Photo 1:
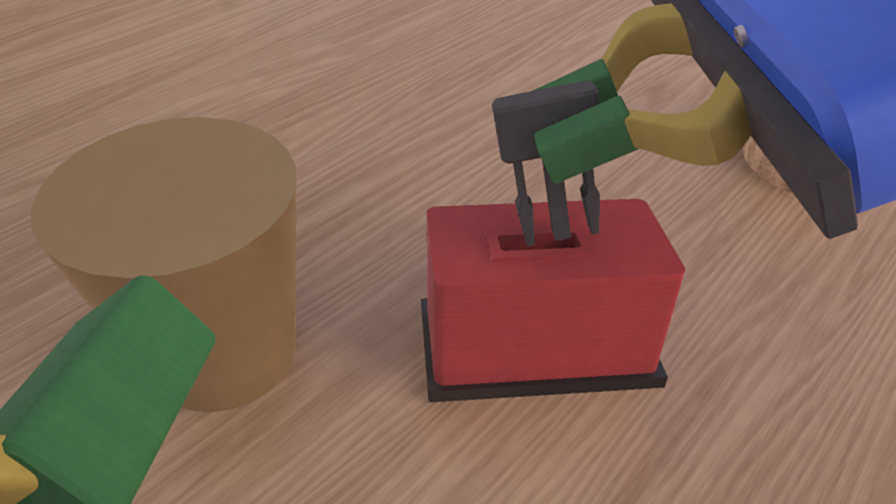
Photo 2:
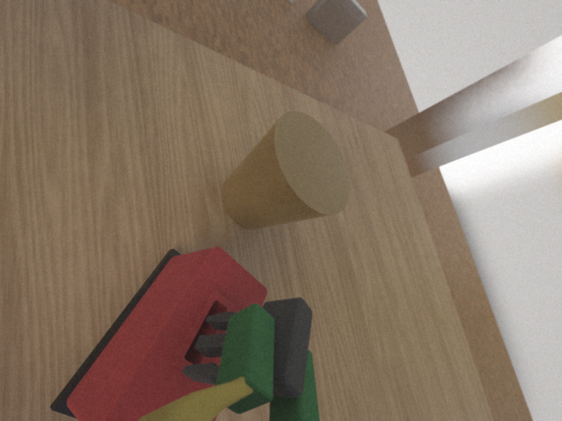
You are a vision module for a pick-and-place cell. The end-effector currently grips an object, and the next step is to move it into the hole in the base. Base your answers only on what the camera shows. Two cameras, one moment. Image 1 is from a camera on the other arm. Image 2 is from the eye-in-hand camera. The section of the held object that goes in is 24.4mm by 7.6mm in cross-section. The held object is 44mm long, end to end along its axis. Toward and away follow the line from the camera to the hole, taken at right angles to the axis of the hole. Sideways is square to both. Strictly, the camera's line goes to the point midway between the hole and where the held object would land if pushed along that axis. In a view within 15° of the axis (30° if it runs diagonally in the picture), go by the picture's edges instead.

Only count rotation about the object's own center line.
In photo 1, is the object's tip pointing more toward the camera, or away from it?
away
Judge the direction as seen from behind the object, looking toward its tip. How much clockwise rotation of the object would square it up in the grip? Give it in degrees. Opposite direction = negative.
1
